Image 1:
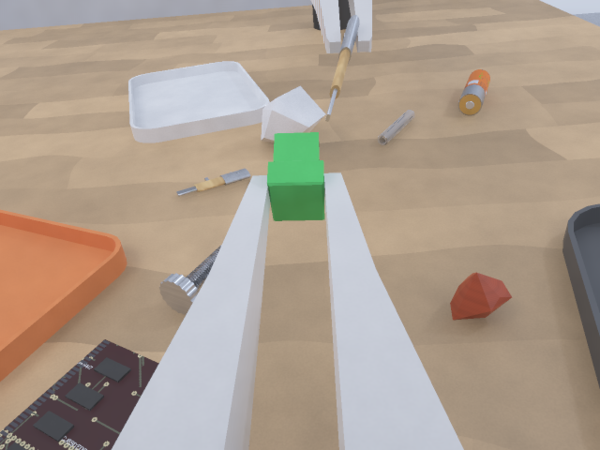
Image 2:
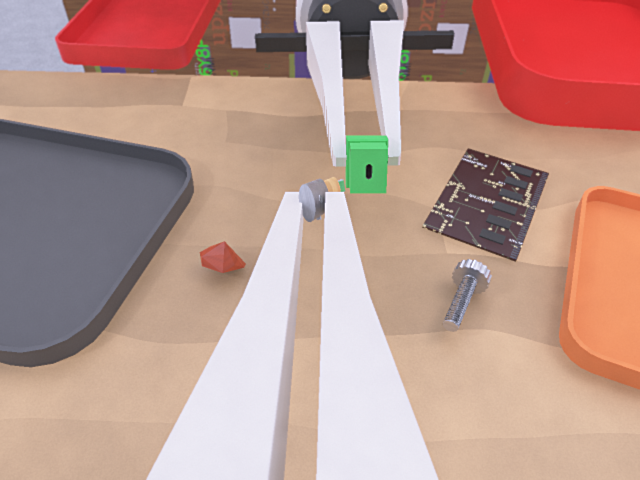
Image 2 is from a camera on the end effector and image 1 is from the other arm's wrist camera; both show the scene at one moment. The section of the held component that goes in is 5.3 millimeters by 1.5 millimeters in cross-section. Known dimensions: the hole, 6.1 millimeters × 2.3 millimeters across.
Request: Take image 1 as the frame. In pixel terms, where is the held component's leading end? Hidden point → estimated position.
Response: x=327, y=118
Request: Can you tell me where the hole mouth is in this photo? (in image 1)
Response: x=298, y=151
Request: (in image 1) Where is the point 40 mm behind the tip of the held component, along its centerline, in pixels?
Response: x=348, y=41
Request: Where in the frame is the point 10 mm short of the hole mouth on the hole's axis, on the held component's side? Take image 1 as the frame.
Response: x=298, y=131
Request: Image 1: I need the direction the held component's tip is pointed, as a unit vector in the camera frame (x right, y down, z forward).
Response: [-0.24, 0.89, -0.38]
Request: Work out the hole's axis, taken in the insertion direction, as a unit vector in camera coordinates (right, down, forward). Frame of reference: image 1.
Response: [-0.01, 0.84, -0.55]
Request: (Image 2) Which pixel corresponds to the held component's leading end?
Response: x=342, y=185
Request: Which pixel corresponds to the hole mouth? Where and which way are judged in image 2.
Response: x=368, y=171
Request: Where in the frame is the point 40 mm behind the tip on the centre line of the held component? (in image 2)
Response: x=315, y=199
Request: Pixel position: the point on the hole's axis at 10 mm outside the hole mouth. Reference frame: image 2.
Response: x=370, y=177
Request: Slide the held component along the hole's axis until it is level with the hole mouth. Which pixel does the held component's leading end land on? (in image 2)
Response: x=342, y=174
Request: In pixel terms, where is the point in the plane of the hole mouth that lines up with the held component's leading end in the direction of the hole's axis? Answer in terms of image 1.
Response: x=328, y=152
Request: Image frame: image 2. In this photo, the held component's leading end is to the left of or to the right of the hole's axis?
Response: Left
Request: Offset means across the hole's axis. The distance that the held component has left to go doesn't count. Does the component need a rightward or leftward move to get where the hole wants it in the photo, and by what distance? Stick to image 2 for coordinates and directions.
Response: Rightward, 11.5 mm
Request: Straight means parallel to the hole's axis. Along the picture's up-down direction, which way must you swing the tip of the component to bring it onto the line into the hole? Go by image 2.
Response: Upward
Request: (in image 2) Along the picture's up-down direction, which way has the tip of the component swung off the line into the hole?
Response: Downward
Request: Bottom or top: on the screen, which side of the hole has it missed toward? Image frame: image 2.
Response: bottom
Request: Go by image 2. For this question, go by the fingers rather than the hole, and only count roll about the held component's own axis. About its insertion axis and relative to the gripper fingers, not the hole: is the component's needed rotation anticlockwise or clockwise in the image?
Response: clockwise
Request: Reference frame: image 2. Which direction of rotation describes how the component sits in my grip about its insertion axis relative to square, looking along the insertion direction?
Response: Counterclockwise
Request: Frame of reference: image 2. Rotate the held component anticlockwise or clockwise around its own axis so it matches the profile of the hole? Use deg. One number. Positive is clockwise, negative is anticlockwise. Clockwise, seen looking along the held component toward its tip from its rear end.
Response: 11
